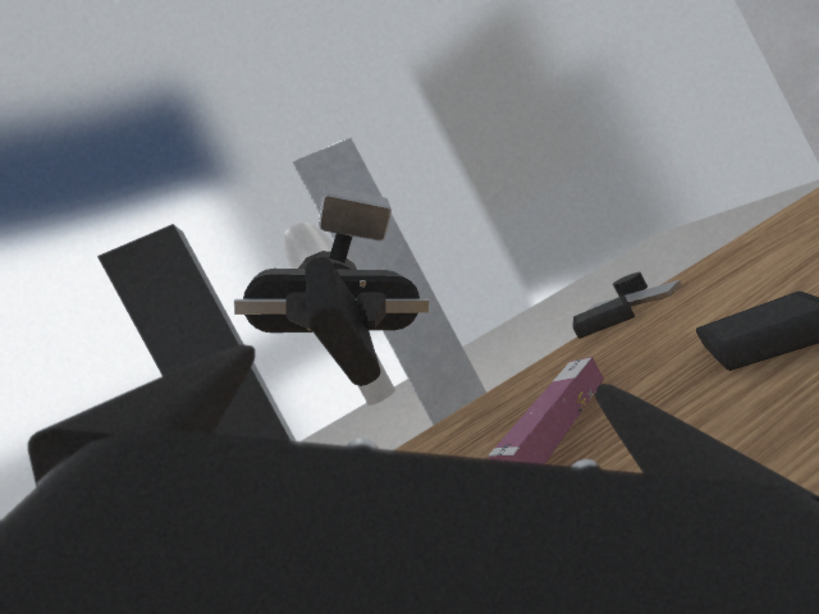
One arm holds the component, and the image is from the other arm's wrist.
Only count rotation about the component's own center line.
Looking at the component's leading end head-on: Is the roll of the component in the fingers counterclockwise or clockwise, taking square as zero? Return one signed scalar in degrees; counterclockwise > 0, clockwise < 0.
32
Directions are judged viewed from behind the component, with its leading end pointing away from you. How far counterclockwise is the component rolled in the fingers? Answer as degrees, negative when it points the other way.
-32
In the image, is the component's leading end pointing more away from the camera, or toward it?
toward
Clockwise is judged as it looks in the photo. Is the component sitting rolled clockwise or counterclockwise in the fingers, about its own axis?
counterclockwise
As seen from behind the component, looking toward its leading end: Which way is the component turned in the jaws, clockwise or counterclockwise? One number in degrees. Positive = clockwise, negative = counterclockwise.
32
